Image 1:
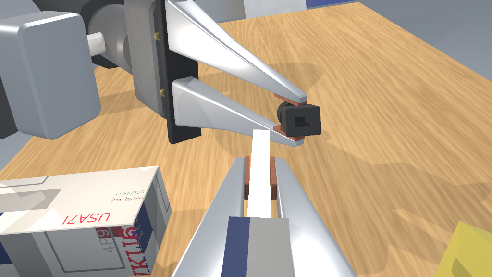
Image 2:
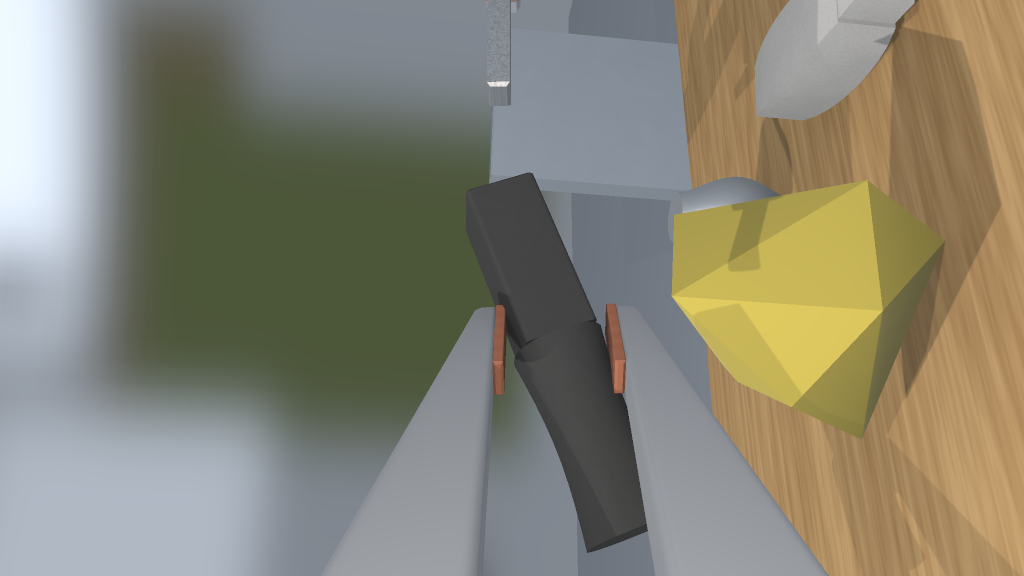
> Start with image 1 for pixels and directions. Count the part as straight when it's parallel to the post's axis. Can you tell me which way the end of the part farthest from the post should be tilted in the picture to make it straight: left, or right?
Right
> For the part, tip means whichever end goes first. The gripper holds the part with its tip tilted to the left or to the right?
The tip is tilted to the right.
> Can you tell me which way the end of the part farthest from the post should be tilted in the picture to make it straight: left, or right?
Right
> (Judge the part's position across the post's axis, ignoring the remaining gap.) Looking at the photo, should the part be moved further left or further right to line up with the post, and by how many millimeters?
Further left, 15.1 mm
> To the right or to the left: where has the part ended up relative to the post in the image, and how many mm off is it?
To the right, 15.1 mm
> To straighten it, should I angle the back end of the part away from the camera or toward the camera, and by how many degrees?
Toward the camera, 20.1 degrees
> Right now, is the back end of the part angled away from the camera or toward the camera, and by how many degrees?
Away from the camera, 20.1 degrees
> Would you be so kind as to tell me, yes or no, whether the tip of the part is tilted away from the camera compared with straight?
No
